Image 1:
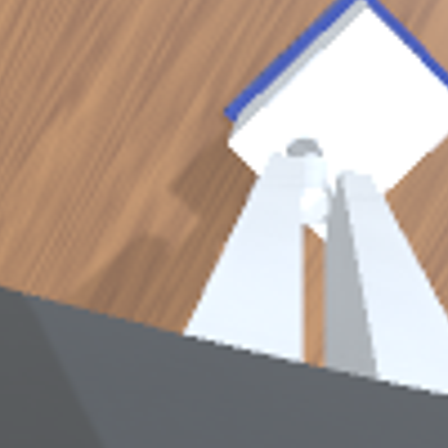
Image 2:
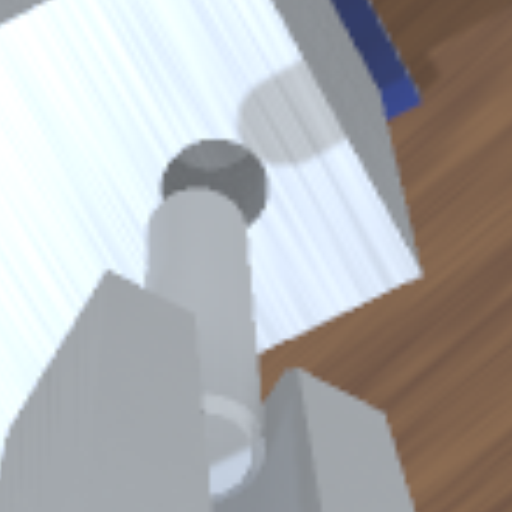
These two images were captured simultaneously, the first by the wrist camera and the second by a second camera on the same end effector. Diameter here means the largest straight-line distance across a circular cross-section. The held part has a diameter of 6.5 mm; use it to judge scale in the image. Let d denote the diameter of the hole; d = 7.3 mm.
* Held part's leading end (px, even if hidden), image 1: x=312, y=169
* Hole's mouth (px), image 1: x=303, y=154
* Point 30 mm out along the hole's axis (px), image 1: x=302, y=187
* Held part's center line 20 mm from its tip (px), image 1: x=312, y=192
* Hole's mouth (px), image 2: x=214, y=189
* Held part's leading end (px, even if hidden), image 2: x=196, y=231
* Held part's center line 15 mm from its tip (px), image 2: x=200, y=327
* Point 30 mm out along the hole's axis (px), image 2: x=225, y=379
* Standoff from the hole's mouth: 10.5 mm
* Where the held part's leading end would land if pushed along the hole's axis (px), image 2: x=193, y=171
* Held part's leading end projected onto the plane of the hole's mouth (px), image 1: x=312, y=158
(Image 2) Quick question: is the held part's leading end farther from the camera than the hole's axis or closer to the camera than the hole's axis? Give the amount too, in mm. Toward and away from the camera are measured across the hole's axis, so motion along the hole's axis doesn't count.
1.3 mm closer
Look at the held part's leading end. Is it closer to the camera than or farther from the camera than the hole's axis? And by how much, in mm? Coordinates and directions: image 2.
1.3 mm closer
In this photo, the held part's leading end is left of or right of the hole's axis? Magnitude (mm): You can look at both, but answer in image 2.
1.3 mm left
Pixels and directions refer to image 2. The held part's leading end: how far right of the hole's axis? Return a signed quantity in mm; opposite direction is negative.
-1.3
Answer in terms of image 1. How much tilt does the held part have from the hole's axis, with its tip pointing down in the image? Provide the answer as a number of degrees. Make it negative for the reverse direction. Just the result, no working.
0.0
